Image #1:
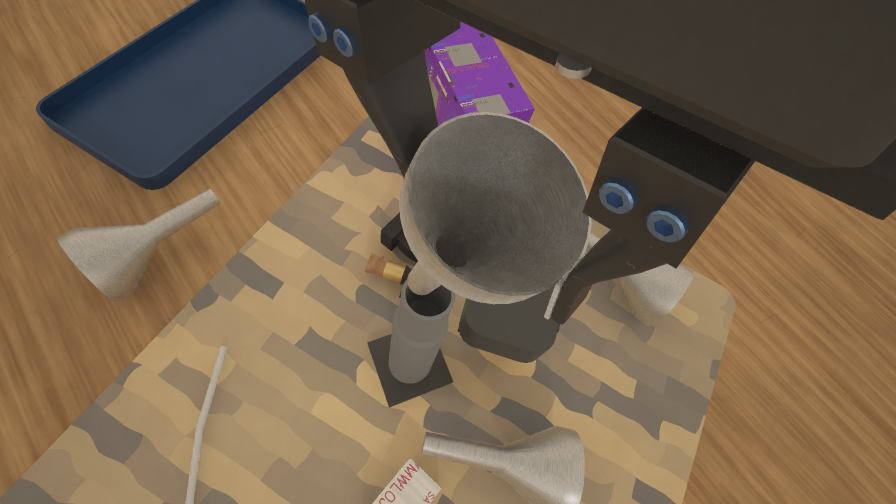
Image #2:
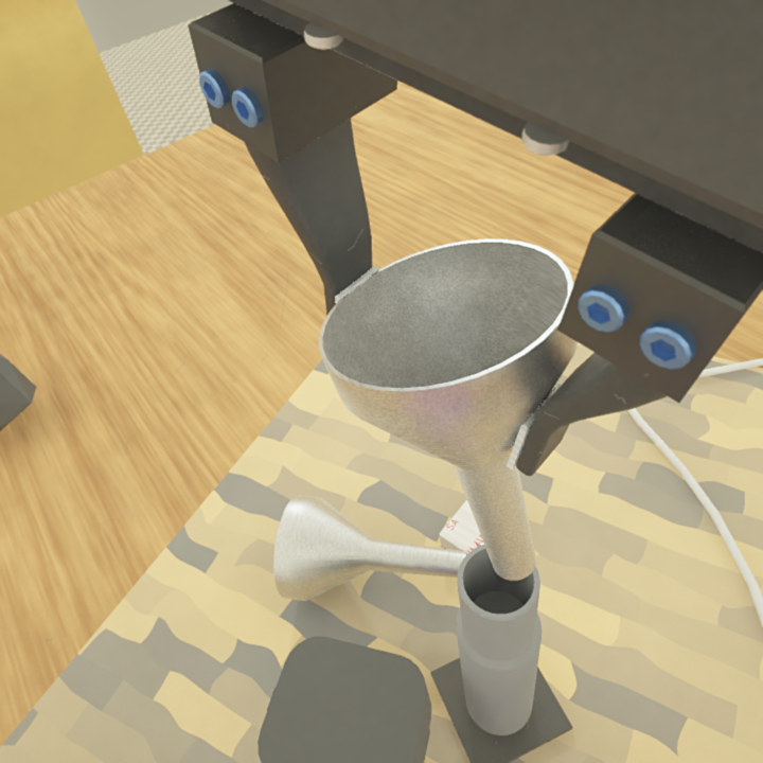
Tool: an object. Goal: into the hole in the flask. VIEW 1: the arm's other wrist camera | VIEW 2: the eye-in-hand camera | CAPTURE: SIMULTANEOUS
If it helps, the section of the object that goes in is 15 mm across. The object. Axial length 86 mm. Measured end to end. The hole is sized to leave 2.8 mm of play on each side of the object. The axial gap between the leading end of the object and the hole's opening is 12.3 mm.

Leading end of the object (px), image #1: [421, 281]
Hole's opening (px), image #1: [428, 294]
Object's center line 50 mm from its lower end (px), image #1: [459, 243]
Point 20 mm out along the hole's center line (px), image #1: [433, 275]
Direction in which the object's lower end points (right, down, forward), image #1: [-0.30, 0.30, 0.91]
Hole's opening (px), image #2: [498, 579]
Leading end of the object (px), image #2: [514, 561]
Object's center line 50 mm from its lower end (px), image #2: [477, 434]
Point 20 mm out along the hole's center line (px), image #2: [498, 546]
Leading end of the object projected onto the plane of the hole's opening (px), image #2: [513, 580]
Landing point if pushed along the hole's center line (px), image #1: [418, 292]
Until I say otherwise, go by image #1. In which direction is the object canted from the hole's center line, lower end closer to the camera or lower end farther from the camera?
Farther
